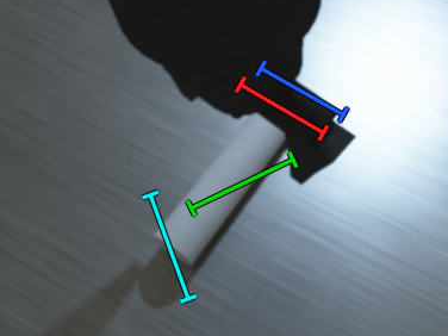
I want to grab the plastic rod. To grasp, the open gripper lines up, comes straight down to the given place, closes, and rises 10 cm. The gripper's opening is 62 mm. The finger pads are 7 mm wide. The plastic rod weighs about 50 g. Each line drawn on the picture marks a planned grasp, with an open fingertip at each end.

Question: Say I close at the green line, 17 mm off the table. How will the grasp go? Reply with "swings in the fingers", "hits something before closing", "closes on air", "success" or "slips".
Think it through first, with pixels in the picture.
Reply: Open fingertips: (191, 208) and (292, 159)
Way in: a finger hits the plastic rod at (190, 207).
Answer: hits something before closing
